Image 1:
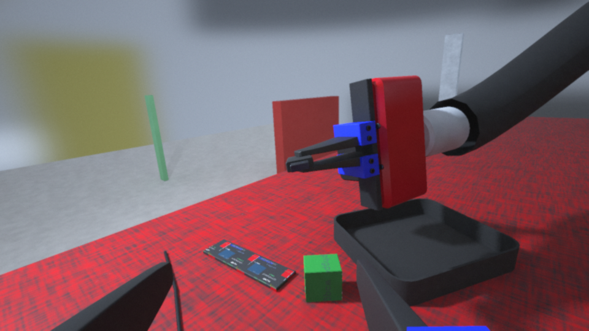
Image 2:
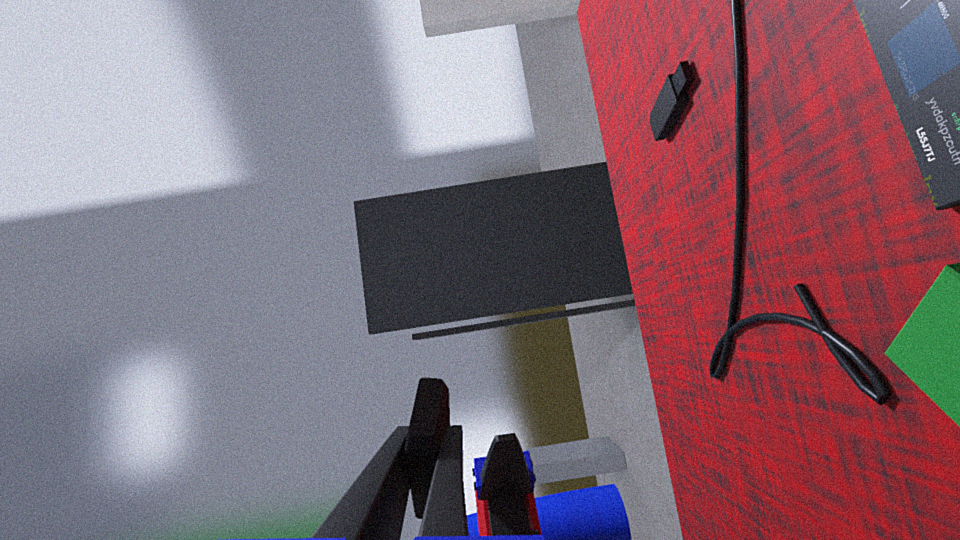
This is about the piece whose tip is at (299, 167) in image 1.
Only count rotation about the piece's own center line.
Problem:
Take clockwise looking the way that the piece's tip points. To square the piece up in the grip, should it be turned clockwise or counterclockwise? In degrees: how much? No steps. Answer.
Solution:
counterclockwise, 4 deg
